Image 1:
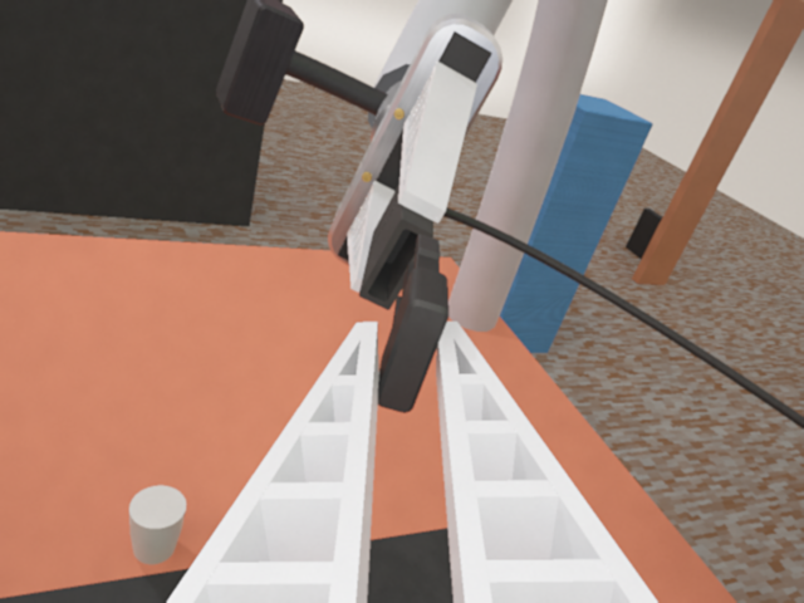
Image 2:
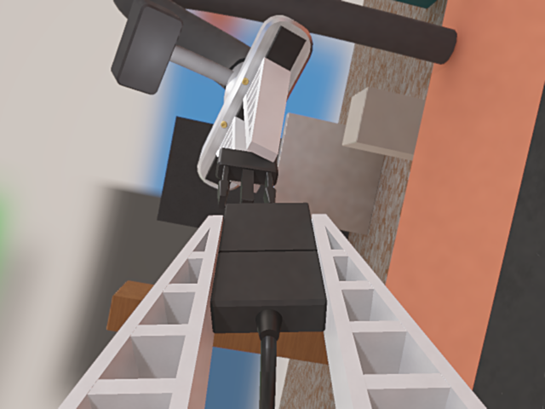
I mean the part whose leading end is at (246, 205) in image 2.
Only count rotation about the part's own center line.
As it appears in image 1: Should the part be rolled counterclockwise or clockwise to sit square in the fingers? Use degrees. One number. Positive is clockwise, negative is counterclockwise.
-17.9

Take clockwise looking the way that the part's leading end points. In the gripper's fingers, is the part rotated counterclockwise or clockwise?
Clockwise

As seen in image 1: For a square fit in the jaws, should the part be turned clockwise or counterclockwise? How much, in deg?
17.9 degrees counterclockwise
